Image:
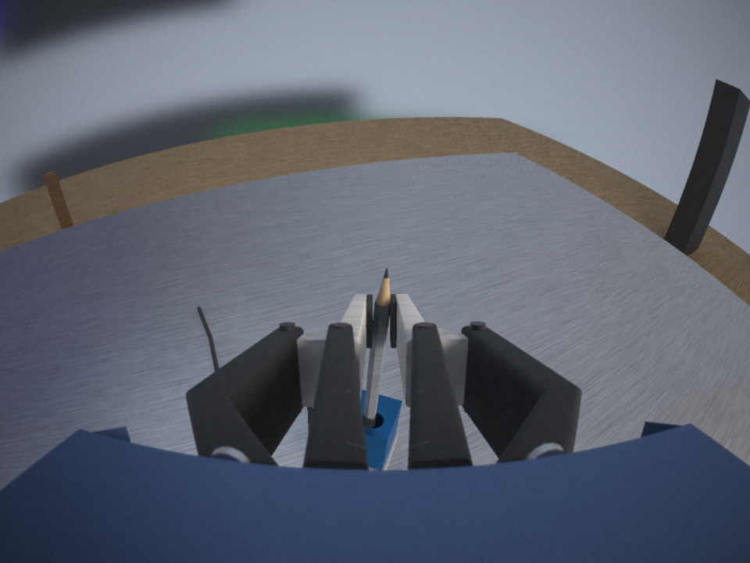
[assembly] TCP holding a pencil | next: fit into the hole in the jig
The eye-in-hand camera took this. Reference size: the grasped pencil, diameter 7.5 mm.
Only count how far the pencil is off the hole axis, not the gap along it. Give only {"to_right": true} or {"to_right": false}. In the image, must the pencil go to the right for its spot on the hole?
{"to_right": true}
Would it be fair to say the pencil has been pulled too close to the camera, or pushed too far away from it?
pulled
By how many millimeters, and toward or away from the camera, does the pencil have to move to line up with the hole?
7 mm away from the camera.
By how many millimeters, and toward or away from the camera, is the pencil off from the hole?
7 mm toward the camera.
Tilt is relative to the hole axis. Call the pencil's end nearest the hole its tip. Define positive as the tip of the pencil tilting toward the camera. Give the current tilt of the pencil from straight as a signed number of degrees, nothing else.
-4
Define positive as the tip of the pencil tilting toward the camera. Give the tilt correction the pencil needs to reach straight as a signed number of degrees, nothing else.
4
